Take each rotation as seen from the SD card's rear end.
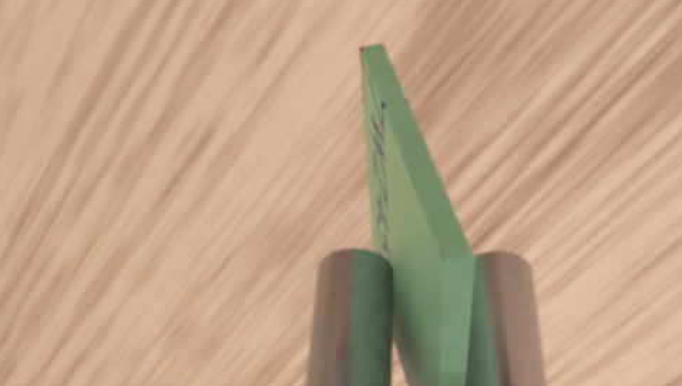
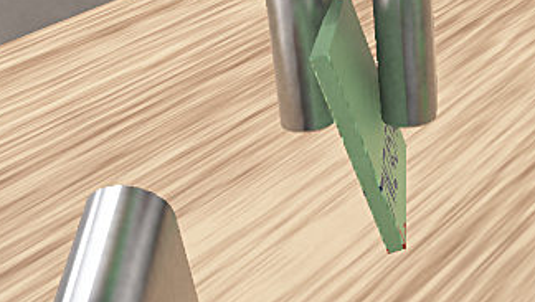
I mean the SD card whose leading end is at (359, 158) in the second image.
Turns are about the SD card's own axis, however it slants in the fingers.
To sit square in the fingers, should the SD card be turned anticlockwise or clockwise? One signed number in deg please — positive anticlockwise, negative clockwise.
16
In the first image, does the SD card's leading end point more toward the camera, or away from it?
Toward
